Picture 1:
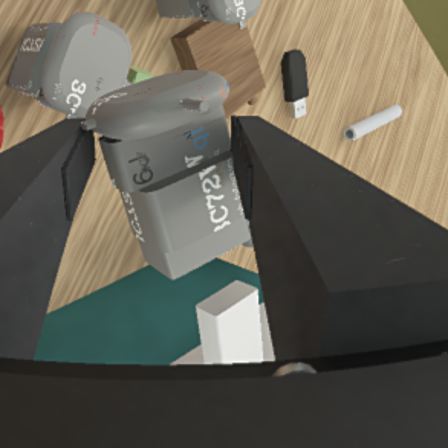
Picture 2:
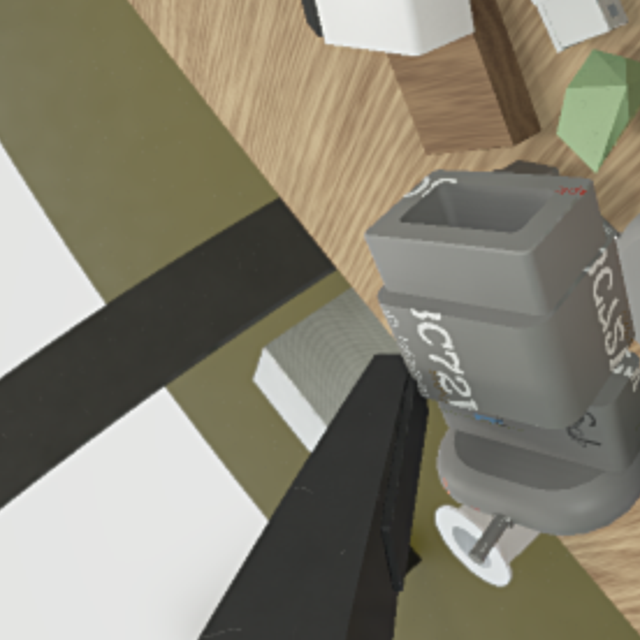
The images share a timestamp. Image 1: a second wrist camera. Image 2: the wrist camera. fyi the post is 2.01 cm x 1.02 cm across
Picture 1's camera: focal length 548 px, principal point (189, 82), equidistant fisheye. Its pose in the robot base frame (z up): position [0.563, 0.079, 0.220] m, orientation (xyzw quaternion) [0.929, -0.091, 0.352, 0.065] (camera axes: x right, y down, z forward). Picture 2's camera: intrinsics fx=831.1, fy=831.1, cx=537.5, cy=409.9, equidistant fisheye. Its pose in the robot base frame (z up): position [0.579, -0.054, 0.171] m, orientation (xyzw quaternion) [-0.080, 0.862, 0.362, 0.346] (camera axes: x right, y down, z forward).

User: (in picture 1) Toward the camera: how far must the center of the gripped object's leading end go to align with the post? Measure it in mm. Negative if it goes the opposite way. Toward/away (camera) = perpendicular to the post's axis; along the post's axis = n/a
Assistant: -7.2
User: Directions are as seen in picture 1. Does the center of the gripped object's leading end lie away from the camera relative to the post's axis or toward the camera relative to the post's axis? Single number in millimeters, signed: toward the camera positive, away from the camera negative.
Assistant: 7.2
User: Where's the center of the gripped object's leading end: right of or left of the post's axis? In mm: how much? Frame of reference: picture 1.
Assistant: Left, 7.4 mm
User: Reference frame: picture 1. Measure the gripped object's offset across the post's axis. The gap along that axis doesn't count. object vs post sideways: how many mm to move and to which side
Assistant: 7.4 mm, right
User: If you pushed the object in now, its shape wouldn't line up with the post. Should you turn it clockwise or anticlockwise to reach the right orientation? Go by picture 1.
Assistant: Turn it anticlockwise.
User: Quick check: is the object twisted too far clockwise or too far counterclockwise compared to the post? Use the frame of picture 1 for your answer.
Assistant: clockwise
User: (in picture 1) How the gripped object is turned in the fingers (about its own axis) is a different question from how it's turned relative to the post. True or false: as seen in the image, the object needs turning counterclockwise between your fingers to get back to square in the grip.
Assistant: False
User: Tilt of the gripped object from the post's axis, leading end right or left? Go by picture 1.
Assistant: Right
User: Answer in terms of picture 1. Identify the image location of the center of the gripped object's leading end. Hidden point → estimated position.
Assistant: (197, 250)
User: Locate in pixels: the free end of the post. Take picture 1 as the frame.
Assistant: (227, 297)
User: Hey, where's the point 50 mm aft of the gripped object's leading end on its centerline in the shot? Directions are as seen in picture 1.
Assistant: (154, 93)
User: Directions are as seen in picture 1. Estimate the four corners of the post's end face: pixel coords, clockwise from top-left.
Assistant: (194, 306), (236, 279), (258, 288), (216, 316)
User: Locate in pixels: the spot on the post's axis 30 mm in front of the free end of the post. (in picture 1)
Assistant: (217, 217)
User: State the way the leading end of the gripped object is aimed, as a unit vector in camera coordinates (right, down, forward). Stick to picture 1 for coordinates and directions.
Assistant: [0.24, 0.95, 0.18]
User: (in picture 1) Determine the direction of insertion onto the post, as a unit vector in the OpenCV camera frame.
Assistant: [0.12, 0.97, 0.19]
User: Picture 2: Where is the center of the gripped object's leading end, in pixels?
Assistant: (474, 205)
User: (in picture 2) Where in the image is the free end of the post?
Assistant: (397, 36)
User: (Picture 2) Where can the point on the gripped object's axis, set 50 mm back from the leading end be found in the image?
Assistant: (555, 454)
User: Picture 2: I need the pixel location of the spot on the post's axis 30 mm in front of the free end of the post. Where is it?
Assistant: (436, 226)
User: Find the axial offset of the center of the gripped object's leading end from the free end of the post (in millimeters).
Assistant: 23.3 mm
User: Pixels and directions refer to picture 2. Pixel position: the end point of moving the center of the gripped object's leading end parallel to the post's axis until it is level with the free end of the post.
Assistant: (446, 44)
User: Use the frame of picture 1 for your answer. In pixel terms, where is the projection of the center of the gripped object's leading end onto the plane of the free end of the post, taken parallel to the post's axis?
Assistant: (205, 312)
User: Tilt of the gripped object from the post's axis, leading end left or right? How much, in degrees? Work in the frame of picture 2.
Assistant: Left, 7°
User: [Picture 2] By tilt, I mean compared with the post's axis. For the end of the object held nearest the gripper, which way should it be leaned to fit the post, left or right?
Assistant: left
